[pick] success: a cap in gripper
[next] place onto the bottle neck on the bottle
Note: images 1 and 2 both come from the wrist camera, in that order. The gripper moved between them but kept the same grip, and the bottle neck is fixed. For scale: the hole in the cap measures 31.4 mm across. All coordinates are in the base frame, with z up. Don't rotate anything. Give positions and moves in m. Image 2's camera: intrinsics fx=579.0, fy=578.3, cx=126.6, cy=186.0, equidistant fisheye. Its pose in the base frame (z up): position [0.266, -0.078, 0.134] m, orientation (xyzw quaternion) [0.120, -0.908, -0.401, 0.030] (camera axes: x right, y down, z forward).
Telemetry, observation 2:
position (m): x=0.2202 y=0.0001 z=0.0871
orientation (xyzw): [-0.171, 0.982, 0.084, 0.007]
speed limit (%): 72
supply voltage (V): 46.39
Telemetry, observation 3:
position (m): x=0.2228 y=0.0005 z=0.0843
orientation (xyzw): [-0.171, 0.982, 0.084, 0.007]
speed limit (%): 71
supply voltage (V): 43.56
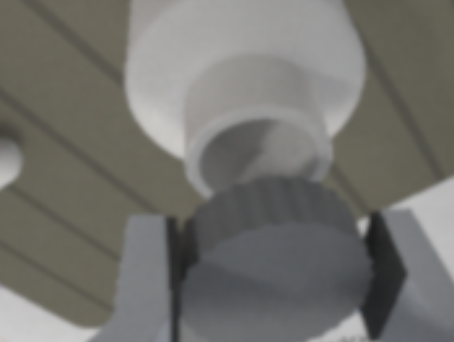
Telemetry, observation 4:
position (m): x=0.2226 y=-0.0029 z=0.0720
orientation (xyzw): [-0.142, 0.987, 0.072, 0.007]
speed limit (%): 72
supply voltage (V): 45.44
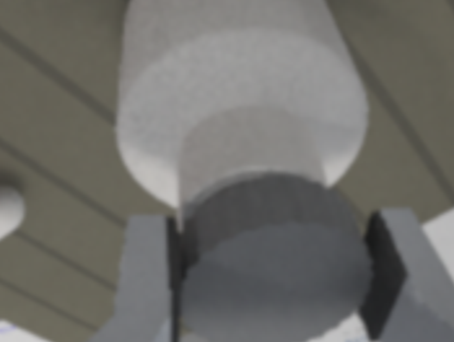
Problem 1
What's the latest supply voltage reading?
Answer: 45.44 V
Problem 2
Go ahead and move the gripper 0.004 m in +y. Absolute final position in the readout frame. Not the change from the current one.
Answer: x=0.2226 y=0.0011 z=0.0720
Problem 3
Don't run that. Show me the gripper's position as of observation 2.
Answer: x=0.2202 y=0.0001 z=0.0871
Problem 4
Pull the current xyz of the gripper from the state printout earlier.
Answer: x=0.2226 y=-0.0029 z=0.0720
